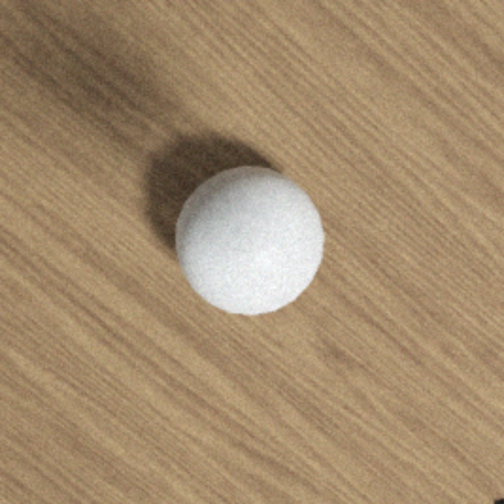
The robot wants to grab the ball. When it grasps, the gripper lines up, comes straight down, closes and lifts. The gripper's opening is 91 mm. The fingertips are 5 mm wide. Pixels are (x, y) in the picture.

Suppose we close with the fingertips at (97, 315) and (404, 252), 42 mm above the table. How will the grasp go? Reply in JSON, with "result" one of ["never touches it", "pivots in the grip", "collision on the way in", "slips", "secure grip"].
{"result": "slips"}
